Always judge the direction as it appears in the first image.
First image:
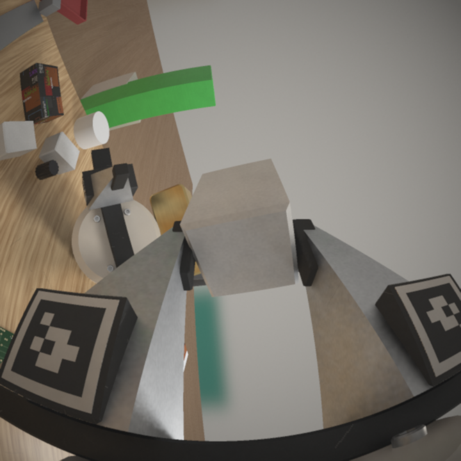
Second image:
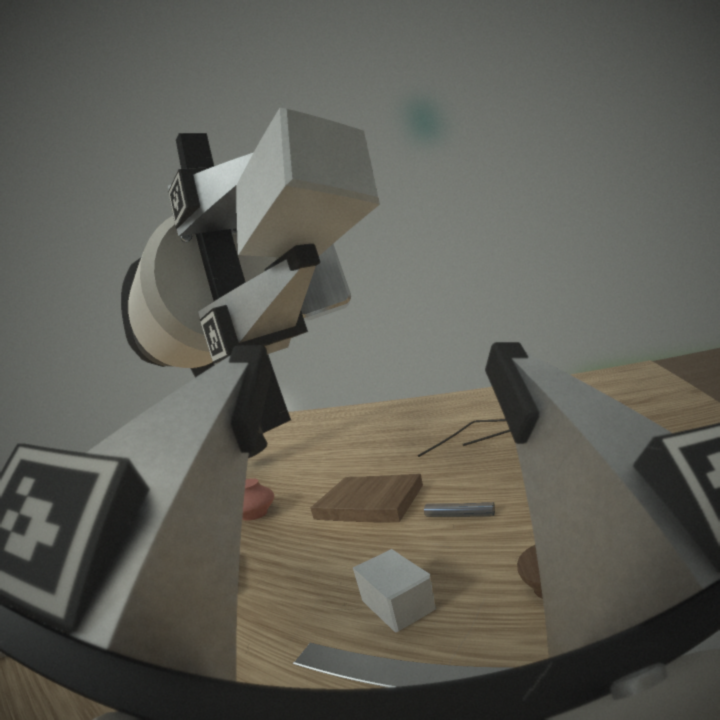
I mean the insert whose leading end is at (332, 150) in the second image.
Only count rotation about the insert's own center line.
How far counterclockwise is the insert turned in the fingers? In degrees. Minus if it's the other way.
14
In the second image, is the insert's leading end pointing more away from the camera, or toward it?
Toward
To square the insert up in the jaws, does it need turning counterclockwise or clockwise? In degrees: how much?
14 degrees clockwise
